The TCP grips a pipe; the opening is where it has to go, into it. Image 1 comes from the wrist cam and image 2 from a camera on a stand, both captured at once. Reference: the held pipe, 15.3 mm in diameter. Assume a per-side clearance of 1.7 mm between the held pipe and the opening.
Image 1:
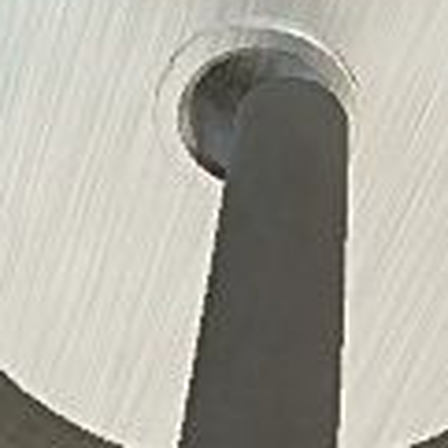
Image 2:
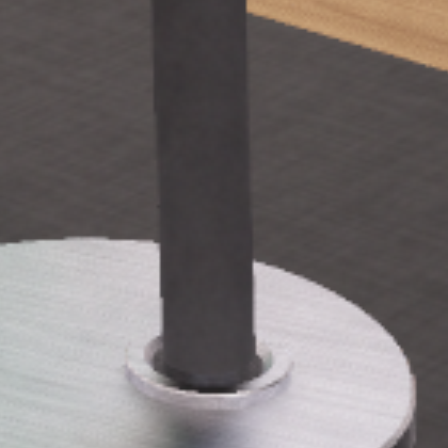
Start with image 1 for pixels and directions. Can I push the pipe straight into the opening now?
Not yet. Swing the pipe's tail end 4 degrees right and 4 degrees closer to the camera, pivoting on its tip. Shift the pipe 4.5 mm left. Then slide it straight in.
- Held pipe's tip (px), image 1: x=291, y=127
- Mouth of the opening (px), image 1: x=257, y=119
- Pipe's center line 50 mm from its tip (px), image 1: x=265, y=389
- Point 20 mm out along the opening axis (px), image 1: x=256, y=196
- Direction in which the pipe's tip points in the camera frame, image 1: [0.18, -0.64, 0.75]
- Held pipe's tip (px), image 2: x=209, y=355
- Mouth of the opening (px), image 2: x=208, y=356
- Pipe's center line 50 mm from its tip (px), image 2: x=200, y=70
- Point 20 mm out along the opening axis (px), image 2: x=213, y=248
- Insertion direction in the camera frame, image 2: [0.01, 0.92, 0.38]
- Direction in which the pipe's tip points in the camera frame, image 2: [0.07, 0.95, 0.31]
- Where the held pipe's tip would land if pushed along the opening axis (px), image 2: x=208, y=368
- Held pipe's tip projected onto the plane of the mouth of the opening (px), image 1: x=291, y=118
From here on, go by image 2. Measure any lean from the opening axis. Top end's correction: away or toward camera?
toward
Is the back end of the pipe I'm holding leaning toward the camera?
No.
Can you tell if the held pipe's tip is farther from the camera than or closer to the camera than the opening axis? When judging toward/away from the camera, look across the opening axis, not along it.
Closer
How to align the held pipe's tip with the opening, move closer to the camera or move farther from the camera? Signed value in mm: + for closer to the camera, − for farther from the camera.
-4.5
